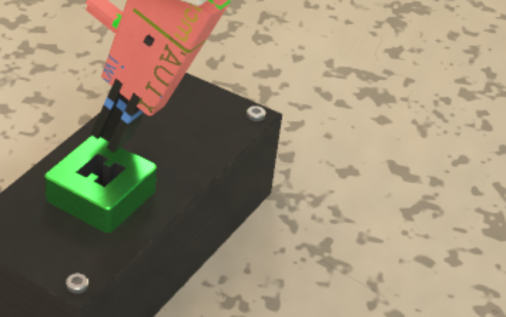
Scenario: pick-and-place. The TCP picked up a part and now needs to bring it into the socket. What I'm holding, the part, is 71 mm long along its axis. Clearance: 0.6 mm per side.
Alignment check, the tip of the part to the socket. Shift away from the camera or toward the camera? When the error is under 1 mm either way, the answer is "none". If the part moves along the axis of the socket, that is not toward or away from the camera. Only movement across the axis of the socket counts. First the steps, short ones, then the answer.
Leading end at [110, 137], socket at [100, 170]
Gap along the axis ≈ 2.0 mm
Pushed straight in, it lands at [110, 143]
Its miss has a component of 26.7 px away from the camera
Scale that way ≈ 2.54 px/mm
Offset = 26.7 / 2.54 = 10.5 mm
Final answer: Toward
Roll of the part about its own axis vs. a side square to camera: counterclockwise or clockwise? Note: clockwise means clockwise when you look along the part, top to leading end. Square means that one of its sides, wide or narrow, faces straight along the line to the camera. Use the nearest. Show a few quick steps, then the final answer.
Across its leading end, its midline runs from [99, 127] to [122, 146]
Square to the camera, that would run from [96, 130] to [124, 143]
So it's rolled about 20° clockwise
Final answer: Clockwise
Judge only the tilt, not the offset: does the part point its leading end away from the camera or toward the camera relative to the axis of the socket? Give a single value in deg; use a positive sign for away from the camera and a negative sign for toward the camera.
7
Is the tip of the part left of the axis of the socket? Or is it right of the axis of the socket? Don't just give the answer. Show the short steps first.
Leading end at [110, 137], socket at [100, 170]
Gap along the axis ≈ 2.0 mm
Pushed straight in, it lands at [110, 143]
Its miss has a component of 9.5 px right
Scale that way ≈ 3.9 px/mm
Offset = 9.5 / 3.9 = 2.4 mm
Final answer: Right
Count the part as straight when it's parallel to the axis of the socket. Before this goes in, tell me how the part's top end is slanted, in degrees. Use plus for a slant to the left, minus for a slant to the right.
-18°
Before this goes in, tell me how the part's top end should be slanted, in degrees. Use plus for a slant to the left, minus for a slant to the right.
+18°
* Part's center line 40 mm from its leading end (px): [165, 23]
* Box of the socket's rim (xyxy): [77, 155, 124, 185]
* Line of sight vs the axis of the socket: 49 degrees
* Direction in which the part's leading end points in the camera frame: [-0.31, 0.62, 0.72]
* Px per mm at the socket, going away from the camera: 2.6
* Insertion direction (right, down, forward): [0.00, 0.74, 0.67]
